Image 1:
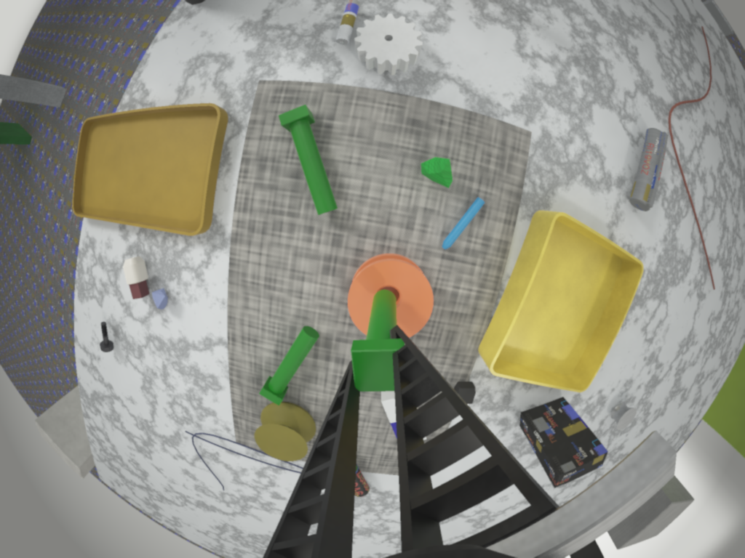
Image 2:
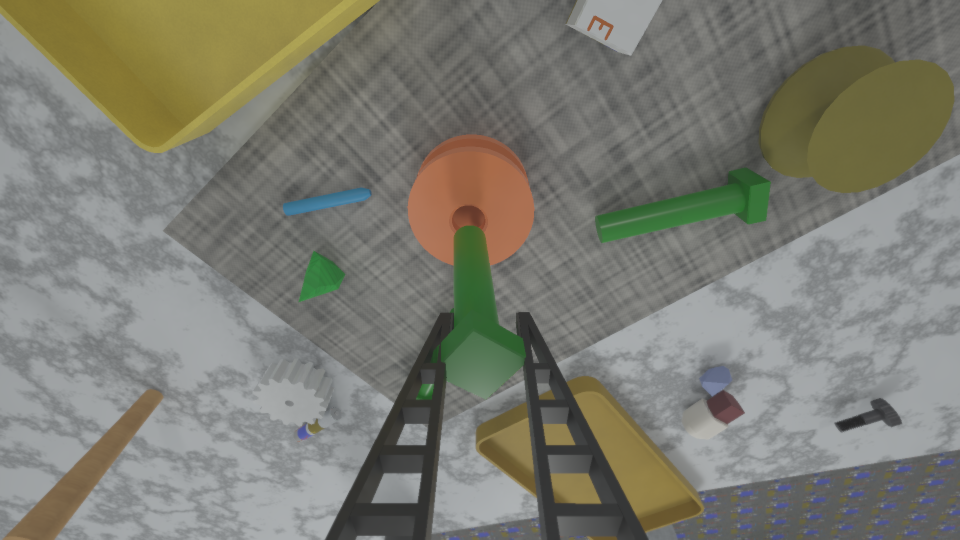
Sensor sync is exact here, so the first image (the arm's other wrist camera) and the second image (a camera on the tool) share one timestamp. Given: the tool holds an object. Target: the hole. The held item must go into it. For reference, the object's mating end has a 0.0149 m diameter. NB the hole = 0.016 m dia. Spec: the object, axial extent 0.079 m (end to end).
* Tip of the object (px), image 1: [384, 300]
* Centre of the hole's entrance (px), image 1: [388, 298]
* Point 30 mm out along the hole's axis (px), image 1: [390, 314]
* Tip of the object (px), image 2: [469, 240]
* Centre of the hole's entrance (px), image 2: [468, 222]
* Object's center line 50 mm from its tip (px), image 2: [475, 307]
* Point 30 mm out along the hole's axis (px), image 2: [466, 253]
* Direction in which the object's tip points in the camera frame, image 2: [-0.06, -0.53, 0.84]
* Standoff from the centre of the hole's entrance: 11 mm
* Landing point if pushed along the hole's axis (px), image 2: [470, 228]
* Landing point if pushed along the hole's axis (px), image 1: [384, 295]
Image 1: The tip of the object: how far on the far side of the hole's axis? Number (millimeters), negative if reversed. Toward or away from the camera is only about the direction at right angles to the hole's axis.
-2
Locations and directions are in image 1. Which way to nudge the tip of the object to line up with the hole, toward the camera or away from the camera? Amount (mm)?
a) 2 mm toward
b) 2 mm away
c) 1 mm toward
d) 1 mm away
b
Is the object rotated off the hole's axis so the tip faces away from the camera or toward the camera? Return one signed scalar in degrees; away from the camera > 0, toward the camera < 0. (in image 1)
-2
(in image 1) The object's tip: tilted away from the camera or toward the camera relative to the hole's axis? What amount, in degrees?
Toward, 2 deg
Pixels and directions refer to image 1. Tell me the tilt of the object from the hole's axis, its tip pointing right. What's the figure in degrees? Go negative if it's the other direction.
3
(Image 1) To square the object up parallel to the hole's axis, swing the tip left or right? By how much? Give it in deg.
Left, 3 deg
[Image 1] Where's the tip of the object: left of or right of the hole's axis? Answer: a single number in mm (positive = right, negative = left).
-3
